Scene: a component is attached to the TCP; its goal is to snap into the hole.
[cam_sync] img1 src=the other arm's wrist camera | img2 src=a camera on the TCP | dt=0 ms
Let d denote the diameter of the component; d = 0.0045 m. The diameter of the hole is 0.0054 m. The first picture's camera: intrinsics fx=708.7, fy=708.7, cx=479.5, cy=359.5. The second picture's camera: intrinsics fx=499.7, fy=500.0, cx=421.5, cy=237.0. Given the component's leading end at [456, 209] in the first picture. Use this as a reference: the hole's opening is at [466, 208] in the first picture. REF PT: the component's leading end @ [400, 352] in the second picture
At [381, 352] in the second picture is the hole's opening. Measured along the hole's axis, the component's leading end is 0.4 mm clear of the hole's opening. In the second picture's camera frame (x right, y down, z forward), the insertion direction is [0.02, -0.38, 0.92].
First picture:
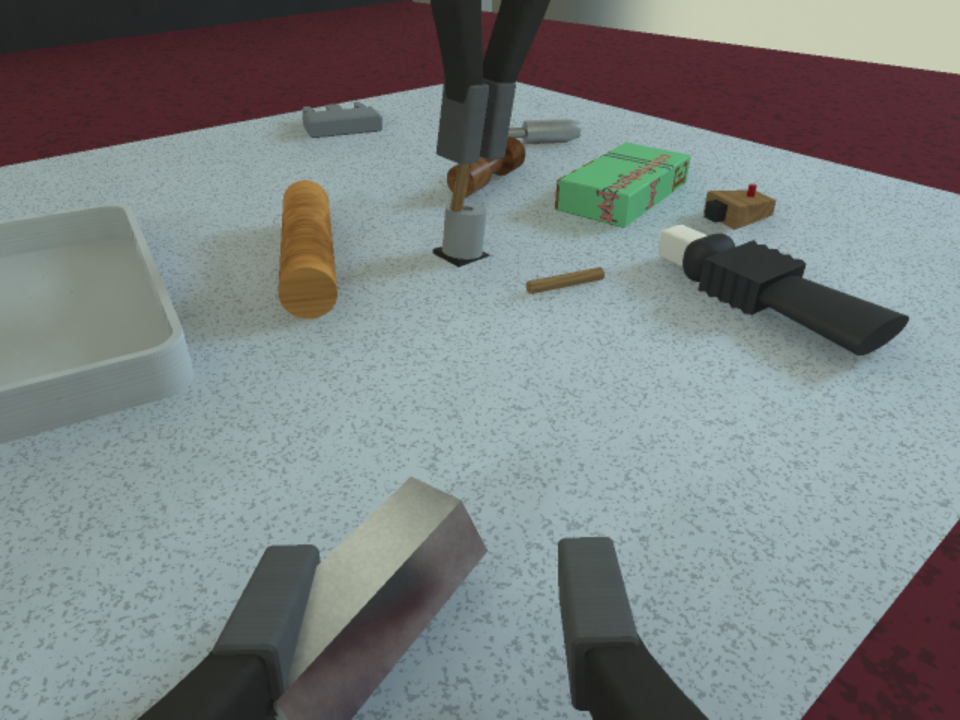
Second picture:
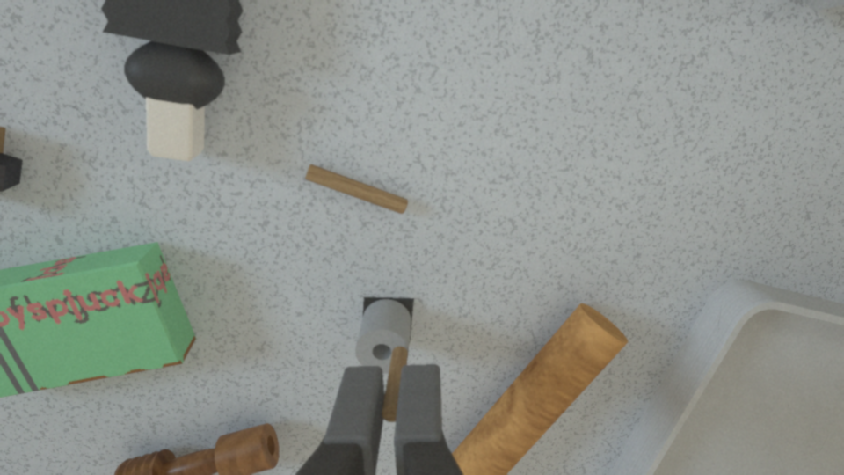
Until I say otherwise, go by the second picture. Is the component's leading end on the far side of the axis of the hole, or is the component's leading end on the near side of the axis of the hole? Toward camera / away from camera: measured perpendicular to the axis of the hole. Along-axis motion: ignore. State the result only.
near side
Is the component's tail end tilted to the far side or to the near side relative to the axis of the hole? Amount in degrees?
near side, 7°
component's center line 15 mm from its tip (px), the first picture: [463, 168]
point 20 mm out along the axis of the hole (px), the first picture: [471, 152]
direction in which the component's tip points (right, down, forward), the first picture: [-0.19, 0.82, 0.54]
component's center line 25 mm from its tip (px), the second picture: [392, 406]
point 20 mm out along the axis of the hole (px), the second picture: [373, 400]
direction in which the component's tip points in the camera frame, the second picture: [0.03, -0.27, 0.96]
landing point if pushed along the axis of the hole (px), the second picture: [400, 351]
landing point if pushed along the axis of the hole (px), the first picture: [456, 210]
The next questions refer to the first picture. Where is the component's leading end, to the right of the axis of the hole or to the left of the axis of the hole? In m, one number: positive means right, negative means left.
-0.0035
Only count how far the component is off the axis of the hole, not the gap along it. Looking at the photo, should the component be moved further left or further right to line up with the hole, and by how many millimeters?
Further right, 3.5 mm
